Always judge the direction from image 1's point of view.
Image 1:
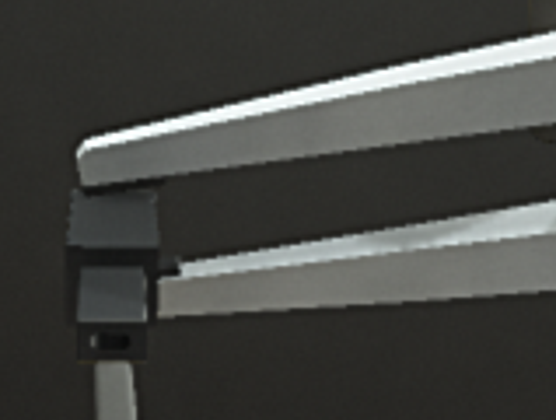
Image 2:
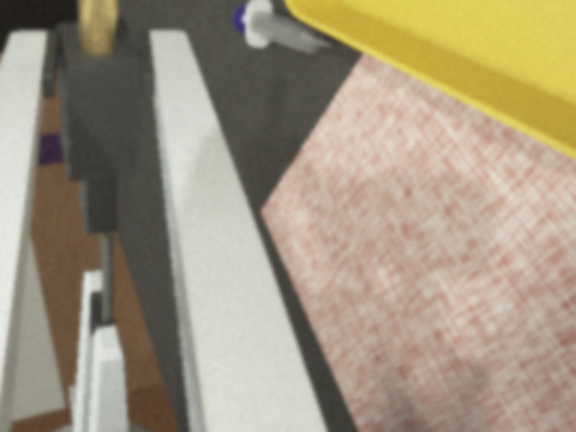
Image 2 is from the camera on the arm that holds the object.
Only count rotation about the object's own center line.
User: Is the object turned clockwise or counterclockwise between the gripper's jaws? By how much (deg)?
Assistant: Clockwise, 10°
